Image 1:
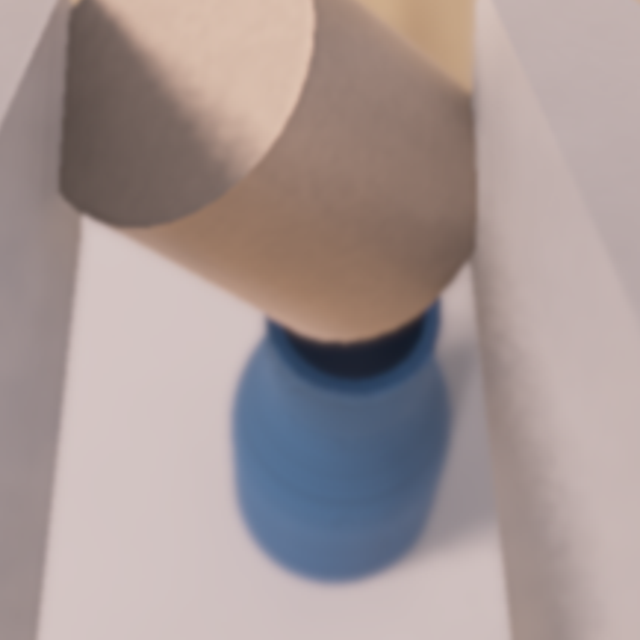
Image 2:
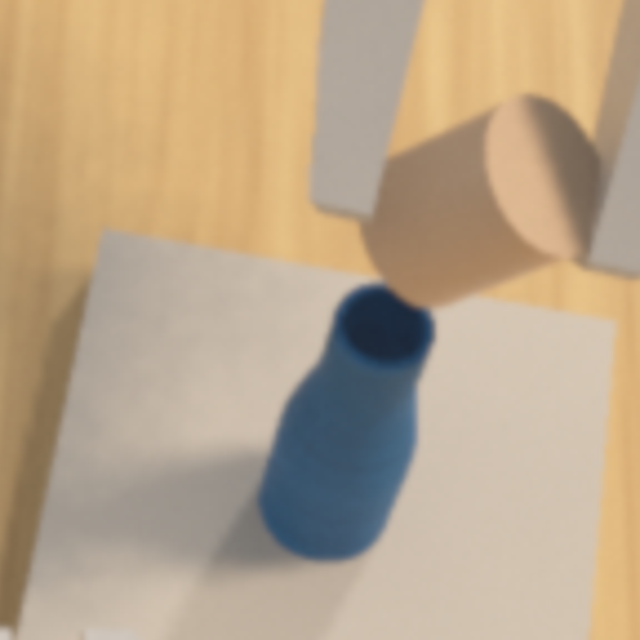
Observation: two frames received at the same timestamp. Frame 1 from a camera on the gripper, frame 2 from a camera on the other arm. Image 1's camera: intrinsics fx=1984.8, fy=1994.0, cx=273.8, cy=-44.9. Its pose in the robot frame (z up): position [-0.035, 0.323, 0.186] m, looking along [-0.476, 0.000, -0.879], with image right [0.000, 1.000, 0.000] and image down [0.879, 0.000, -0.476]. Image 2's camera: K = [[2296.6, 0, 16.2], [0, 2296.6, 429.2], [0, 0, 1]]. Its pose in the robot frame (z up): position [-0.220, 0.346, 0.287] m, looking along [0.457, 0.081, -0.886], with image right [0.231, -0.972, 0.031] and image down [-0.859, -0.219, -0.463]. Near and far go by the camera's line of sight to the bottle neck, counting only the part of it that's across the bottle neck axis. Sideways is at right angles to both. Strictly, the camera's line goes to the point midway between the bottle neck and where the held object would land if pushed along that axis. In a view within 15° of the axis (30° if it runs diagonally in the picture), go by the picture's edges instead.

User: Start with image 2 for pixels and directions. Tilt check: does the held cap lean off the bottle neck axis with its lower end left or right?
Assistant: left

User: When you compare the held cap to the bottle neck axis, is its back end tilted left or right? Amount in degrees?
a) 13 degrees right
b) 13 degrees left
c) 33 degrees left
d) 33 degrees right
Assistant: d

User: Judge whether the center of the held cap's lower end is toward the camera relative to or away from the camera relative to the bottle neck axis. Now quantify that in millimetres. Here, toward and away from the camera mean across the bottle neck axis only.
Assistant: 0.0 mm
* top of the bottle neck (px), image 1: [353, 307]
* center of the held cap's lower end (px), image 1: [365, 196]
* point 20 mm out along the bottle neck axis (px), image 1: [365, 196]
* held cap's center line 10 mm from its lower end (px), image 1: [270, 132]
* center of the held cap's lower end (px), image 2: [416, 232]
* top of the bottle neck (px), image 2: [384, 325]
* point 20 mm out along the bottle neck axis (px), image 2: [416, 232]
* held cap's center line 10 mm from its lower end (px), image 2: [482, 203]
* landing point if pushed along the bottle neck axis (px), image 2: [384, 325]
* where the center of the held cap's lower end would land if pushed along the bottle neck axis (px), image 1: [353, 307]
